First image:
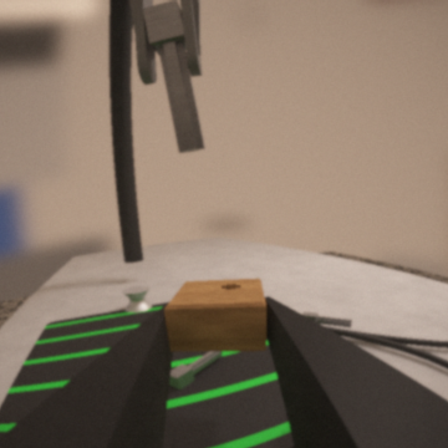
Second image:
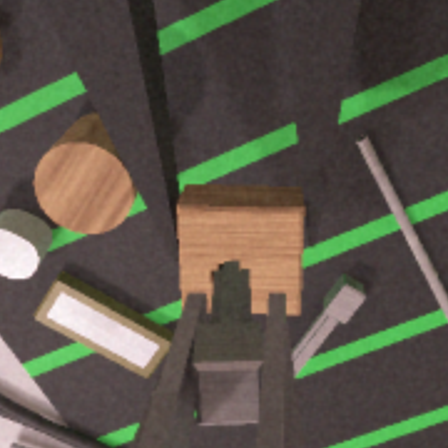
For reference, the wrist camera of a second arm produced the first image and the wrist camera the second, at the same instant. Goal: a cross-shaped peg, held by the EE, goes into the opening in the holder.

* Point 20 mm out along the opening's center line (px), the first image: (228, 240)
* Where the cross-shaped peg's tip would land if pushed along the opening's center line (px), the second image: (246, 193)
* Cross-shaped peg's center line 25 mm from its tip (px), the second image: (231, 320)
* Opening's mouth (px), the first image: (230, 286)
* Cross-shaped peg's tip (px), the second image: (232, 277)
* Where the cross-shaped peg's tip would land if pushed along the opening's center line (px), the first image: (206, 309)
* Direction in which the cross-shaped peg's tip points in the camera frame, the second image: [-0.07, -0.34, 0.94]
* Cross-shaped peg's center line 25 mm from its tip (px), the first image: (178, 80)
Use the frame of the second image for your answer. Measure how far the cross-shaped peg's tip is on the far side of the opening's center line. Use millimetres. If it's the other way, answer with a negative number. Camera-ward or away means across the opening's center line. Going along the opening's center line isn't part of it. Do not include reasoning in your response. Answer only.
-28.0
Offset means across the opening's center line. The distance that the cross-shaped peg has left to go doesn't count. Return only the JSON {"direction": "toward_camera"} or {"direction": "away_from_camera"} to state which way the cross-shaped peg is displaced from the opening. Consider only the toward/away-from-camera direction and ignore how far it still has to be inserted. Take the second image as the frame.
{"direction": "toward_camera"}
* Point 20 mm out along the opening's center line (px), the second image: (218, 308)
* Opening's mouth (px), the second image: (224, 276)
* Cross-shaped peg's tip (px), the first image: (192, 150)
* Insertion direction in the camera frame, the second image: [0.00, -0.45, 0.89]
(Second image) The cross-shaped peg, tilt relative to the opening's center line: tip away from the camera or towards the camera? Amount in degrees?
8° away
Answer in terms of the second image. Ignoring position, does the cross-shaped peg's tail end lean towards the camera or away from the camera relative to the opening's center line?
Towards
